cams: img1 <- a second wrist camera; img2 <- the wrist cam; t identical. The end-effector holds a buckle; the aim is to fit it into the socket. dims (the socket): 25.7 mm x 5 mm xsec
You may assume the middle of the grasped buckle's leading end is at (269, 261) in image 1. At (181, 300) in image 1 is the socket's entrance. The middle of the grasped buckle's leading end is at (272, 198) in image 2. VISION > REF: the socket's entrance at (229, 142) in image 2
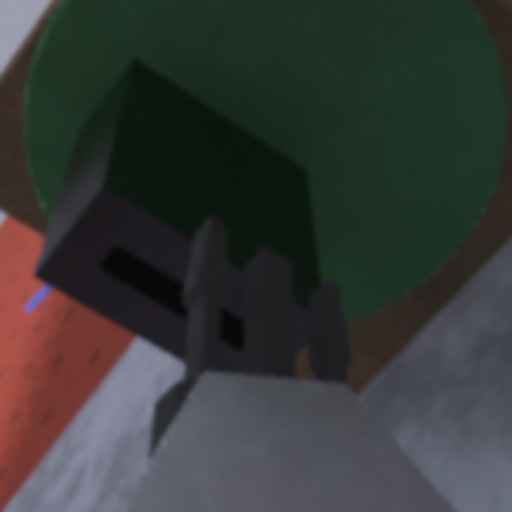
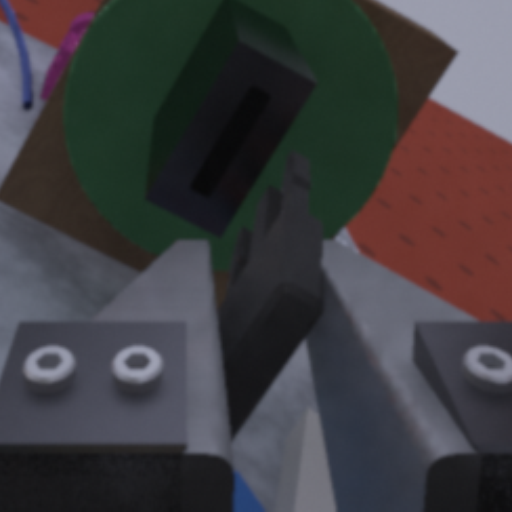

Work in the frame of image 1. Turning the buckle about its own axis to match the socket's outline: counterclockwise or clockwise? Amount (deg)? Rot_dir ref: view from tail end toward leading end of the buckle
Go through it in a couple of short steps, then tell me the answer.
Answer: Across its leading end, its midline runs from (202, 225) to (332, 295)
Matched to the socket, that would run from (203, 224) to (331, 296)
So it's rolled about 1° counterclockwise
=> clockwise, 1°
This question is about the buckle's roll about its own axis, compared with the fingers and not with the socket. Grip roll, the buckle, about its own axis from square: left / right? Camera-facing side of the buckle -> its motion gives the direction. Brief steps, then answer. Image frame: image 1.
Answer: Across its leading end, its midline runs from (202, 225) to (332, 295)
Square in the fingers, that would run from (189, 253) to (348, 269)
So it's rolled about 29° right
=> right
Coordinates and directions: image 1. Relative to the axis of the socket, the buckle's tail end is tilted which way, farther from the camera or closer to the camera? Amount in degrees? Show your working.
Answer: If it were straight, the buckle would be seen about 34° from end-on
It's seen about 43° from end-on
Its tail end leans 43 - 34 = 9° farther from the camera, so its leading end points closer to the camera
=> farther, 9°
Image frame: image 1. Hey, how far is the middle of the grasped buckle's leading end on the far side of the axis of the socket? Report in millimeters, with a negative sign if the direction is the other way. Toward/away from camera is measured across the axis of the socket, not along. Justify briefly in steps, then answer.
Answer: Image 1: leading end at (269, 261), socket at (181, 300)
Image 2: leading end at (272, 198), socket at (229, 142)
Let g be the gap along the axis, d the offset away from image 1's camera, and s the offset to the right in image 1
s ≈ 12.3 mm
In image 1 it looks -6.2 mm out along the axis: 0.58 g + 0.81 d - 0.06 s = -6.2
In image 2 it looks 6.9 mm across the axis (right is positive): -1.0 d - 0.07 s = 6.9
Solving: g = 1.4 mm, d = -7.8 mm
=> -7.8
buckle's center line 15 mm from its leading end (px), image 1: (269, 342)
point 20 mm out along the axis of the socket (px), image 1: (173, 394)
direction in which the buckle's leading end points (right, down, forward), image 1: [0.01, -0.55, 0.83]
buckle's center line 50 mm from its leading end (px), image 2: (253, 359)
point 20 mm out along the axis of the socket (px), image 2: (236, 186)
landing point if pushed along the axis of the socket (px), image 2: (271, 195)
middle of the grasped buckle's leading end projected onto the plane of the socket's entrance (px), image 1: (268, 256)
